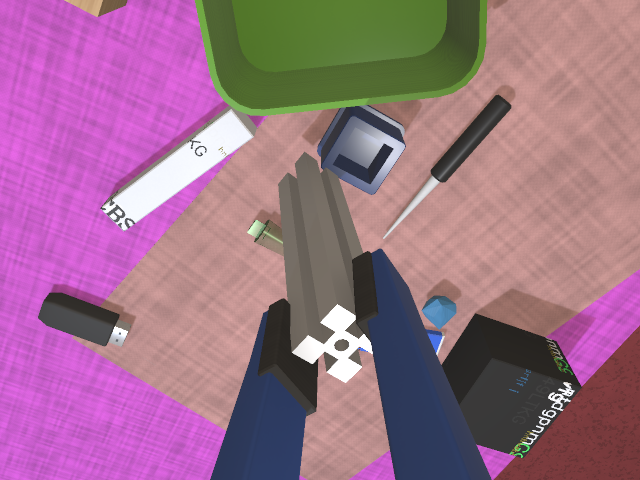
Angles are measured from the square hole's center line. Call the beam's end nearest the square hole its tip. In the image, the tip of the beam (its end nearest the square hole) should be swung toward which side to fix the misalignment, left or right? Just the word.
right
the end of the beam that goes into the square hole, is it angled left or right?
left
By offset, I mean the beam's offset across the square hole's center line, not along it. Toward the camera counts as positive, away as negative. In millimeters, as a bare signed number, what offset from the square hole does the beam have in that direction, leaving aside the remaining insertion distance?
-9.8
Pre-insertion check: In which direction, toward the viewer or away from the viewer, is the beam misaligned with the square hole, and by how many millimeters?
Away from the viewer, 9.8 mm
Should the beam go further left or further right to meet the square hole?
right
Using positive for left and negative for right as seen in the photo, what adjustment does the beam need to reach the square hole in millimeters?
-25.9 mm
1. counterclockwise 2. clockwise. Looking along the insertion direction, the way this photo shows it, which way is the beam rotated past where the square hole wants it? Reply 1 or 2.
2
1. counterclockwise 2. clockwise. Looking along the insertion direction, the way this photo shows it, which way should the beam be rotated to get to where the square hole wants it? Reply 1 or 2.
1
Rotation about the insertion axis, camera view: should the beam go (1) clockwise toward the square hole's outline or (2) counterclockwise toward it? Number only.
2
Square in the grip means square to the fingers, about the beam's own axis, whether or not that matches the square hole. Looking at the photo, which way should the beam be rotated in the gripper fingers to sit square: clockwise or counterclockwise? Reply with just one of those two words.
clockwise
